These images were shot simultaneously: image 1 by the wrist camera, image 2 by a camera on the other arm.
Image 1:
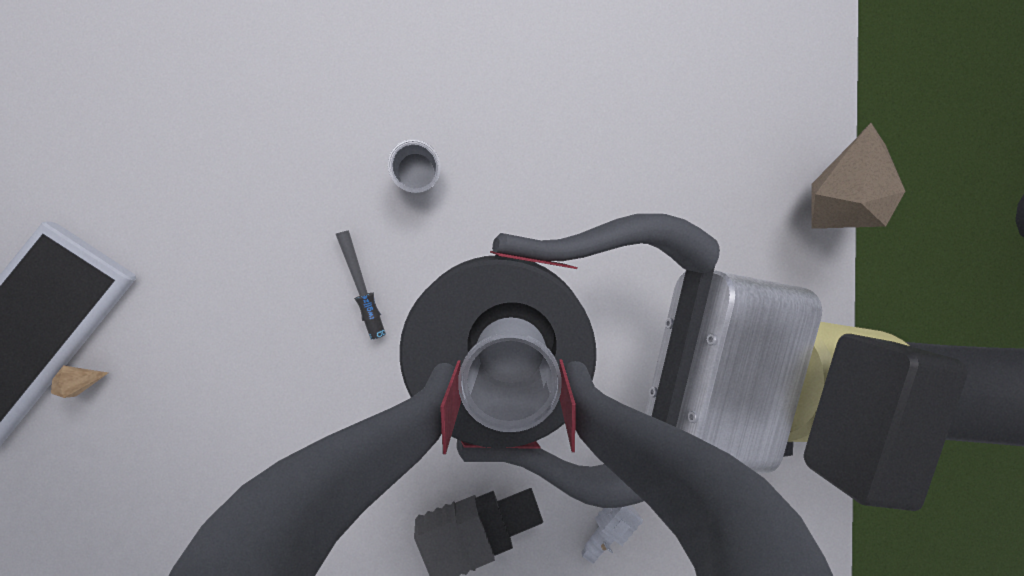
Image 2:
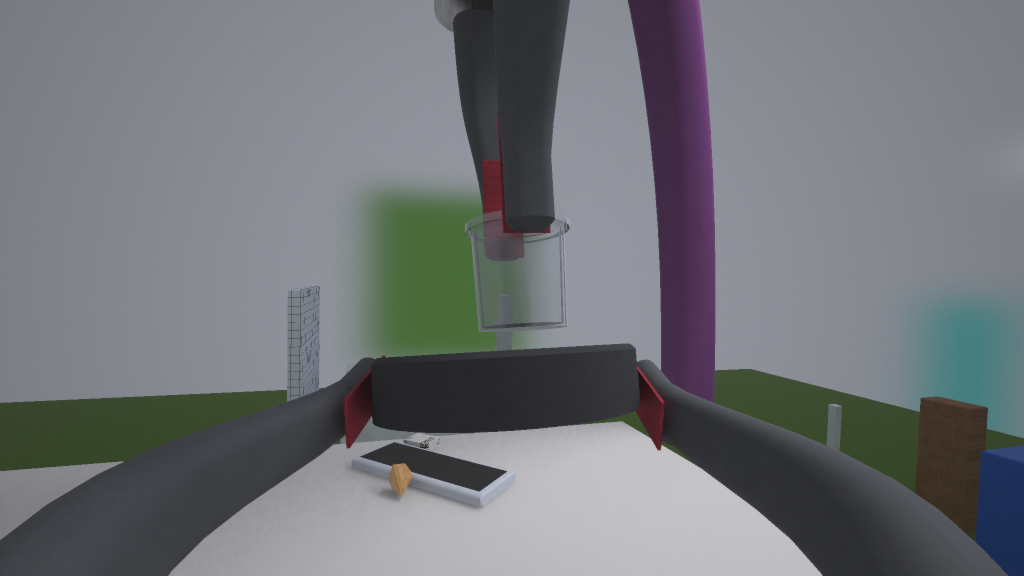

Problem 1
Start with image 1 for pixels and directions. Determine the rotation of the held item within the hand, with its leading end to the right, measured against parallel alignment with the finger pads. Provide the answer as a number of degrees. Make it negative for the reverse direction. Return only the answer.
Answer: 0
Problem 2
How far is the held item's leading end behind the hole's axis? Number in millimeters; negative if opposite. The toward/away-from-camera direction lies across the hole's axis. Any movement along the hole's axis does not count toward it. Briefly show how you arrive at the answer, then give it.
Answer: Image 1: leading end at x=511, y=351, hole at x=512, y=346
Image 2: leading end at x=523, y=329, hole at x=525, y=349
Let g be the gap along the axis, d the offset away from image 1's camera, and s the offset to the right in image 1
s ≈ -0.3 mm
In image 1 it looks 1.9 mm out along the axis: 0.3 g + 0.95 d = 1.9
In image 2 it looks 5.5 mm out along the axis: 1.0 g = 5.5
Solving: g = 5.5 mm, d = 0.3 mm
=> 0.3
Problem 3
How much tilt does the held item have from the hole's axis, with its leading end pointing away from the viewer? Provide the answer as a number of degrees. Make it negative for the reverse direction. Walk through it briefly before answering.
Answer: If it were straight, the held item would be seen about 18° from end-on
It's seen about 18° from end-on
Its tail end leans 18 - 18 = 0°
=> 0
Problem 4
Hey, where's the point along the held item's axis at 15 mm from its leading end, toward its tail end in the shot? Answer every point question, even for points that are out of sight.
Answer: x=510, y=366
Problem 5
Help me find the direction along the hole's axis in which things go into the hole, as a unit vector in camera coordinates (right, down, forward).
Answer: [-0.01, -0.19, 0.98]
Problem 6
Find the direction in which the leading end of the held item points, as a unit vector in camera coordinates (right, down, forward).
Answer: [-0.01, -0.19, 0.98]
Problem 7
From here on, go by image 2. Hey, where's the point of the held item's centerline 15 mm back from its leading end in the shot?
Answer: x=520, y=275
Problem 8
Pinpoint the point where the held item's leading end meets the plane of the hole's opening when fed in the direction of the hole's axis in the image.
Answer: x=524, y=349
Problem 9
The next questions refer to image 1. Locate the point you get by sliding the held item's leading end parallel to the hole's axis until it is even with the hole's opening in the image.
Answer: x=511, y=346
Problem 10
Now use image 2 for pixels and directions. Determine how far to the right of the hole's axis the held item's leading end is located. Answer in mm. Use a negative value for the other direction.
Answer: -0.3
